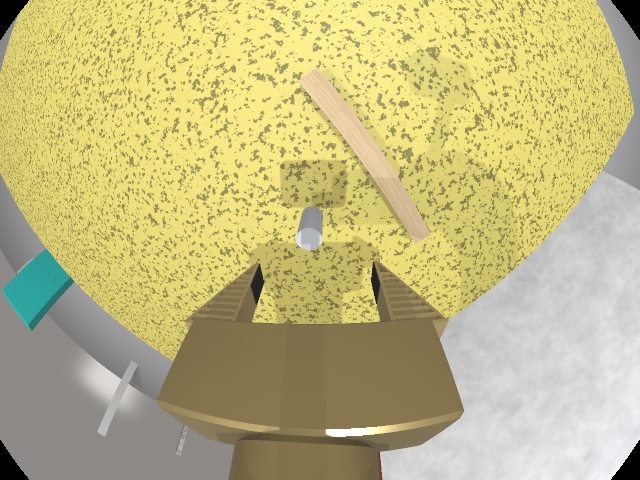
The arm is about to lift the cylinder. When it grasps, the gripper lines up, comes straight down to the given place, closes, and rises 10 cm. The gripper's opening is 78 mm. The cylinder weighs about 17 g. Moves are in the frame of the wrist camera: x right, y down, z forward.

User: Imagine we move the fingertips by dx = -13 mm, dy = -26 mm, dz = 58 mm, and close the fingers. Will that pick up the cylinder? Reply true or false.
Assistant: true

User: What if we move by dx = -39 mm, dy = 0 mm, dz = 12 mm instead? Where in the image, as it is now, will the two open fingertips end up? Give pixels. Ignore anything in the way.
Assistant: [219, 269] and [316, 269]

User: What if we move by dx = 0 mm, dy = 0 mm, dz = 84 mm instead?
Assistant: [281, 262] and [354, 260]
